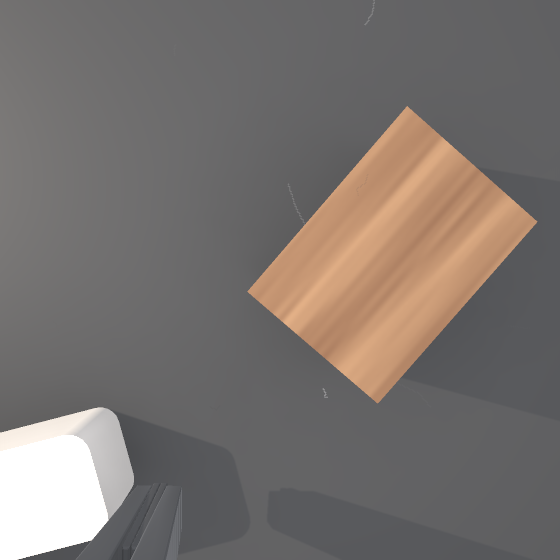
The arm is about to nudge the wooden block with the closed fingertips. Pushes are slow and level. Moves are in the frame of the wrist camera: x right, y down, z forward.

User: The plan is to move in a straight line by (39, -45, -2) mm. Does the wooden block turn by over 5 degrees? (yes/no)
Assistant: no
